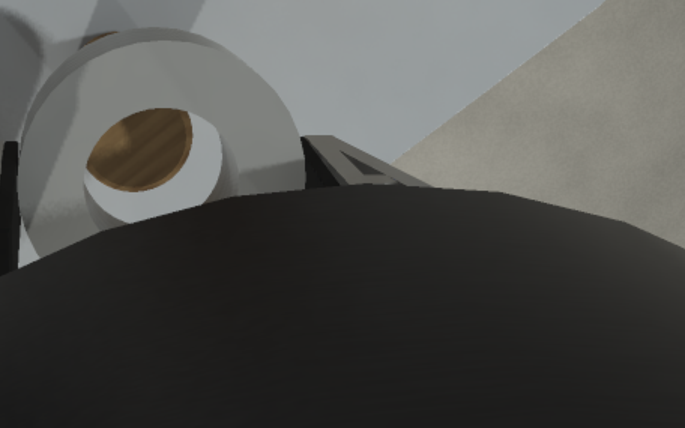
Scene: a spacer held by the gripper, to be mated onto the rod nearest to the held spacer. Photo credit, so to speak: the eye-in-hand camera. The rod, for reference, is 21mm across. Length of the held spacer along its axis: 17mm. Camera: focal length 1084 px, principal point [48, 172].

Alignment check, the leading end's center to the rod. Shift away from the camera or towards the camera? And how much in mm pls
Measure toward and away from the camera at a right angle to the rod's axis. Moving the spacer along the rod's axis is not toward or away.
towards, 1.0 mm

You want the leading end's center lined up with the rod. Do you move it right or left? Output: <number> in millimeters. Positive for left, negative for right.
1.7

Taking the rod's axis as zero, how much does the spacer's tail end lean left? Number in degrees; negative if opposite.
-1
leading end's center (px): [151, 158]
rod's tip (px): [135, 138]
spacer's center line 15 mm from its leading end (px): [160, 181]
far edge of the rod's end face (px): [149, 185]
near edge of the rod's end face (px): [120, 91]
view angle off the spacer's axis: 15°
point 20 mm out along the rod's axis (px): [144, 172]
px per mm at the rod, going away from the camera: 5.4
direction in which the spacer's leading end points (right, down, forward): [0.00, -0.25, 0.97]
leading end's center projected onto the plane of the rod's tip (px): [145, 141]
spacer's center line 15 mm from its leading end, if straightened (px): [159, 185]
